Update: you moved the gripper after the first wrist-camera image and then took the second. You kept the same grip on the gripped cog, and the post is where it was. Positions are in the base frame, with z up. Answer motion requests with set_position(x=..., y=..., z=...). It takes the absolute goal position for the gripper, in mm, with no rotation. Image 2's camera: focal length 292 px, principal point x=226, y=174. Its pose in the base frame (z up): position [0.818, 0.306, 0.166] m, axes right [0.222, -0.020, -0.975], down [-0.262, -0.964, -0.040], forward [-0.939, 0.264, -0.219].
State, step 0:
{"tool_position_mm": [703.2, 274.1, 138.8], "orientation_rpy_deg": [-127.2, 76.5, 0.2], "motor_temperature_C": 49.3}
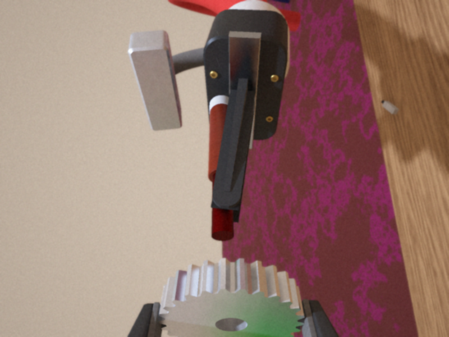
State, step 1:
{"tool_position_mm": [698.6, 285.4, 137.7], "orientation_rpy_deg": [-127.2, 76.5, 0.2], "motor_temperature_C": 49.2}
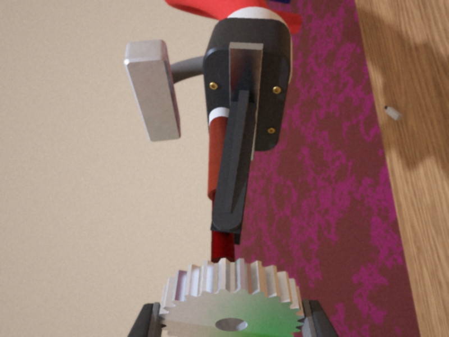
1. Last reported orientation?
[-127.2, 76.5, 0.2]

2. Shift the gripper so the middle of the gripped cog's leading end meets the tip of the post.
set_position(x=686.4, y=298.6, z=138.2)
